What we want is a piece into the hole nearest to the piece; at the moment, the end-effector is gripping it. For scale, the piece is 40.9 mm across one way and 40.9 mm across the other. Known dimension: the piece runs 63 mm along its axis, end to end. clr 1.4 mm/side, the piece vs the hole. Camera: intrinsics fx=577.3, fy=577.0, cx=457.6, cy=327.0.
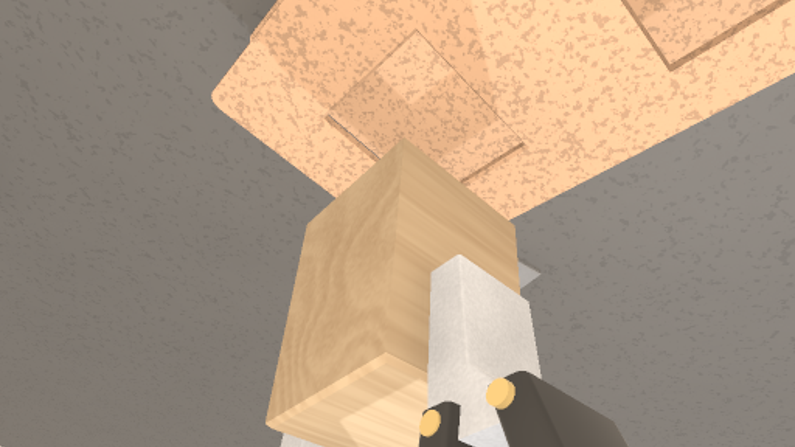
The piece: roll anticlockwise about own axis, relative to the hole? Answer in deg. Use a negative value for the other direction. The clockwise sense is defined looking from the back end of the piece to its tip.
0

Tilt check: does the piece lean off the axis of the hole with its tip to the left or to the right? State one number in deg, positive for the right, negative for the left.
-10

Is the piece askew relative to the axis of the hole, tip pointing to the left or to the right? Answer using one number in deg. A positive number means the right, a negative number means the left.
-10

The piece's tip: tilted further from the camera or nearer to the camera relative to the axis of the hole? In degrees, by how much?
further, 6 degrees

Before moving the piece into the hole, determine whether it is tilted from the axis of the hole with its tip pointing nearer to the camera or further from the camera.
further

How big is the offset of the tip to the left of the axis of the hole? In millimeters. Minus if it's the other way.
-5

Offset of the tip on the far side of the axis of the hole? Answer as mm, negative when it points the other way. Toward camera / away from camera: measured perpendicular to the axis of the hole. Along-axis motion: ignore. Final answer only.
5

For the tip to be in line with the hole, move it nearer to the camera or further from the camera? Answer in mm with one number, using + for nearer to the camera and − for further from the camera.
5

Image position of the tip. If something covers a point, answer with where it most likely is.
(411, 221)

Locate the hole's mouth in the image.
(421, 133)

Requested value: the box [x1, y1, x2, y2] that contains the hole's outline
[322, 33, 524, 207]

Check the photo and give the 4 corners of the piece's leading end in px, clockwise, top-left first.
(313, 221), (405, 139), (508, 222), (416, 283)

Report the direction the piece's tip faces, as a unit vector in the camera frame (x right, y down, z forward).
[0.00, -0.82, 0.58]

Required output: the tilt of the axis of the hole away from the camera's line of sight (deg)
41 degrees

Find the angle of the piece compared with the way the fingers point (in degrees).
0 degrees

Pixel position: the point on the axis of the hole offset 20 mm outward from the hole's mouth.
(406, 179)

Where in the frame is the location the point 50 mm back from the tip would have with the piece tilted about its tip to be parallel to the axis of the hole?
(362, 377)
